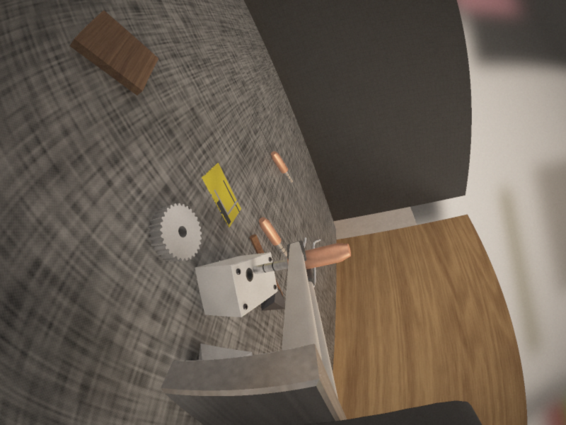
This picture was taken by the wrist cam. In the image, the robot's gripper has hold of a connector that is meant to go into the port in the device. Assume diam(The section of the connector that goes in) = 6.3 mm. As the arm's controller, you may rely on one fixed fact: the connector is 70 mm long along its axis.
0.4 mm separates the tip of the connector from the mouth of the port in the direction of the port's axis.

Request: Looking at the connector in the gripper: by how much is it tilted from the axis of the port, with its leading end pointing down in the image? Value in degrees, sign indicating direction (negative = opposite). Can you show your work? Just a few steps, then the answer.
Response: Leading end at x=254, y=270
50 mm back along its center line: x=319, y=256
If it were straight, that would be at x=321, y=263
The difference has a component of 6.3 px up in the image
At about 1.54 px/mm, that's 6.3 / 1.54 = 4.1 mm
Its rear end leans asin(4.1 / 50) = 5° that way, so its leading end points down in the image
Final answer: 5

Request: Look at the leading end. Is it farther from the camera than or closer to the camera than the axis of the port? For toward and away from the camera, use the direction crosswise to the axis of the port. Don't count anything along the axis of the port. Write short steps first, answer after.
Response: Leading end at x=254, y=270, port at x=249, y=274
Gap along the axis ≈ 0.4 mm
Pushed straight in, it lands at x=254, y=270
Its miss has a component of 4.8 px farther from the camera
Scale that way ≈ 0.71 px/mm
Offset = 4.8 / 0.71 = 6.8 mm
Final answer: Farther

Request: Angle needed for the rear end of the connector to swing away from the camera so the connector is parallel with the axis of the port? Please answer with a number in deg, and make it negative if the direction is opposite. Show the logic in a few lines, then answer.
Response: If it were straight, the connector would be seen about 60° from end-on
It's seen about 57° from end-on
Its rear end leans 60 - 57 = 3° closer to the camera, so its leading end points farther from the camera
Final answer: 3

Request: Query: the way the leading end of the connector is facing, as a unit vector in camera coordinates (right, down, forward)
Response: [-0.89, 0.27, 0.36]

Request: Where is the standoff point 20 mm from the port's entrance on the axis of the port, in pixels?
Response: x=275, y=272
